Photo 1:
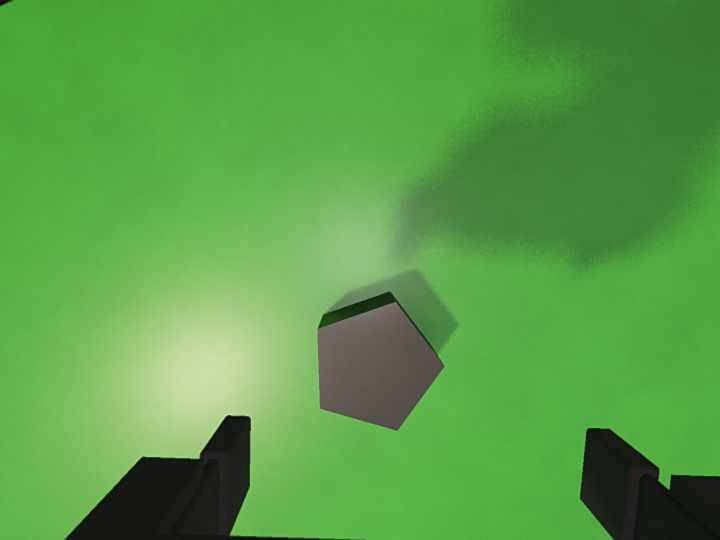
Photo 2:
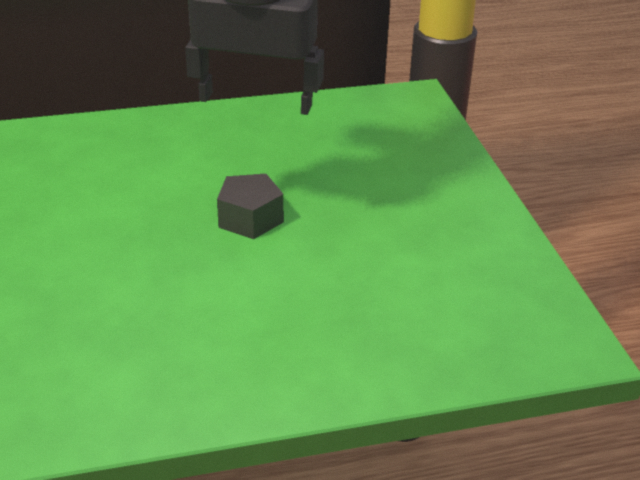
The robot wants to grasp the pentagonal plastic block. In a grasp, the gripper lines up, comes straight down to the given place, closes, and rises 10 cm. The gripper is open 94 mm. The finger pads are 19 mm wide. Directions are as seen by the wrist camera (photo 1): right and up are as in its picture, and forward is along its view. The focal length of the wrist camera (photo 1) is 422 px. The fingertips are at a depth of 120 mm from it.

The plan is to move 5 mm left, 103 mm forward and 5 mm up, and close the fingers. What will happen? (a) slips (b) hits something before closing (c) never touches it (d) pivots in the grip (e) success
e

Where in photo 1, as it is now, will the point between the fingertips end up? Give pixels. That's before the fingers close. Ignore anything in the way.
[380, 360]

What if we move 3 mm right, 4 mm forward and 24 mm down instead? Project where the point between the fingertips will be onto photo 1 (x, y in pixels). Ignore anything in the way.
[426, 532]

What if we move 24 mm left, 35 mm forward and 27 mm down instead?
[338, 489]

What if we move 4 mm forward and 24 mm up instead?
[415, 370]

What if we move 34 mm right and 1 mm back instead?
[539, 460]

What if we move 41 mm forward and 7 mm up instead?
[402, 392]

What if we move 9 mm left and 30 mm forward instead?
[379, 420]

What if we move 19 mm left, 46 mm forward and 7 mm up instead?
[353, 388]
